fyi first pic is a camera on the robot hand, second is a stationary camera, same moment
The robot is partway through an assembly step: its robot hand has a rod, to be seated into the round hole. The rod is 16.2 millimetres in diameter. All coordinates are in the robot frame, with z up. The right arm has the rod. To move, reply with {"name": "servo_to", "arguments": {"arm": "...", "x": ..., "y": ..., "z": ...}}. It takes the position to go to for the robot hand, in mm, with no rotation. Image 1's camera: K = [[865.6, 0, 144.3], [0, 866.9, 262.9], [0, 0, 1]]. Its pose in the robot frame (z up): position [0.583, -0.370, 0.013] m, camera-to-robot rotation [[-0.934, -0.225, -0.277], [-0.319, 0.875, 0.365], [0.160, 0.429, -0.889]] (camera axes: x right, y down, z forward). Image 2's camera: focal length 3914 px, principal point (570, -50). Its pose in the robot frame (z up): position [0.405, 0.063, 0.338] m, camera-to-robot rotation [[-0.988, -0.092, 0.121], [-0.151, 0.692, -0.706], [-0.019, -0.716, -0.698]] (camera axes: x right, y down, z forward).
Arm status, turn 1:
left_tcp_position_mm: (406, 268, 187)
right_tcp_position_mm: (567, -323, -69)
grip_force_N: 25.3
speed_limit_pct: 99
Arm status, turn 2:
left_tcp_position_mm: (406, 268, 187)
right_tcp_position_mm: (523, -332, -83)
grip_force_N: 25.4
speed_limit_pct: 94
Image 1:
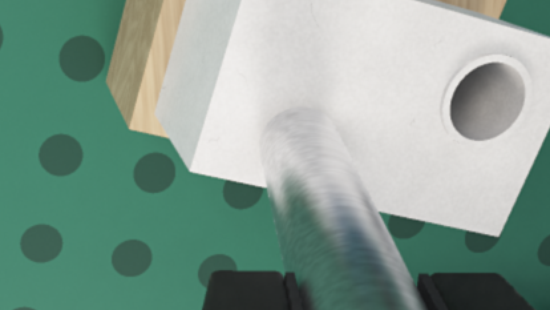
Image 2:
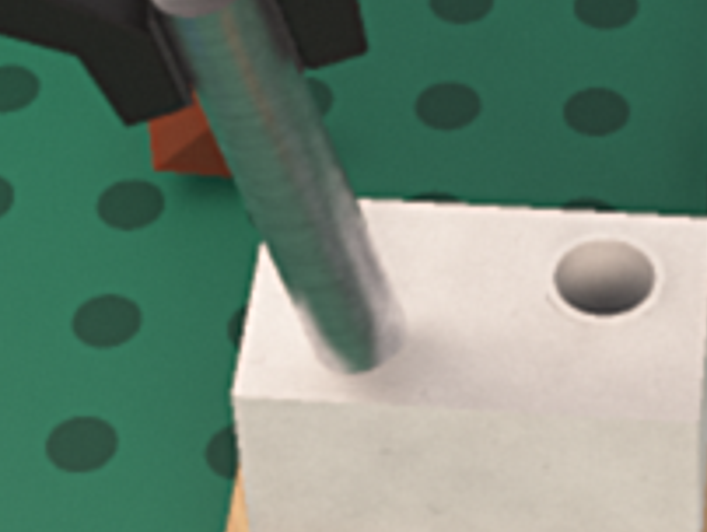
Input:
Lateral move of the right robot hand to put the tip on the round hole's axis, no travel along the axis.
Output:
{"name": "servo_to", "arguments": {"arm": "right", "x": 486, "y": -352, "z": -83}}
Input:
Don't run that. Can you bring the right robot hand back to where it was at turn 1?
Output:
{"name": "servo_to", "arguments": {"arm": "right", "x": 567, "y": -323, "z": -69}}
